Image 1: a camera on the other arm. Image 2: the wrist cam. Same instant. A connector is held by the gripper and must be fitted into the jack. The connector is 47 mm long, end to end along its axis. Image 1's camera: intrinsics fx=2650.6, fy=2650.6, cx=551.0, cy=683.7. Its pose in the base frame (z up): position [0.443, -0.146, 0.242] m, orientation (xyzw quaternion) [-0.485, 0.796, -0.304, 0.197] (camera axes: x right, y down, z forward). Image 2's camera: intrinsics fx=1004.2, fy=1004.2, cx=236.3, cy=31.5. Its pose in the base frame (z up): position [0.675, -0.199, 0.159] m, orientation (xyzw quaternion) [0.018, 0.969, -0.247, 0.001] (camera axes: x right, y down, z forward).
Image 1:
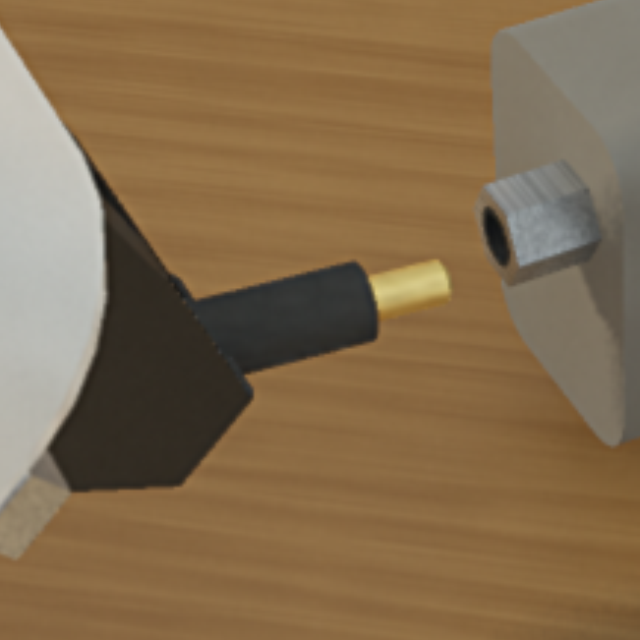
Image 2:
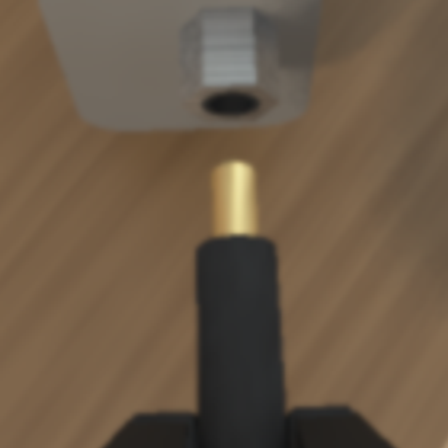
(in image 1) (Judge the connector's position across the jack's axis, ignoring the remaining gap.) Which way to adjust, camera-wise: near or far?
Near.
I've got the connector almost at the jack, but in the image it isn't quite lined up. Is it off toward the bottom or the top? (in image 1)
bottom
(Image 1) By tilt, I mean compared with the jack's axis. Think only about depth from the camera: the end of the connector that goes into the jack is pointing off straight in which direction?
Away from the camera
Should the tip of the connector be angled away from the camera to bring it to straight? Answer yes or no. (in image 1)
no
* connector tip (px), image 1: [445, 280]
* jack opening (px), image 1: [496, 237]
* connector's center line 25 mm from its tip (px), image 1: [253, 329]
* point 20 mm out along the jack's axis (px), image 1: [344, 287]
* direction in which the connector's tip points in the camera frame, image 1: [0.89, -0.28, 0.36]
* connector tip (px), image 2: [233, 167]
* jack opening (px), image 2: [230, 104]
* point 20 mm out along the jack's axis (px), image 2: [235, 260]
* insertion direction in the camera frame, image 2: [-0.03, -0.88, 0.48]
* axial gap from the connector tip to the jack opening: 7.0 mm
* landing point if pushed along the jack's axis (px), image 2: [231, 117]
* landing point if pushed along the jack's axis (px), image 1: [497, 263]
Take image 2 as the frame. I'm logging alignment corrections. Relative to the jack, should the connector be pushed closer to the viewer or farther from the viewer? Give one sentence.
It should be pushed closer to the viewer.
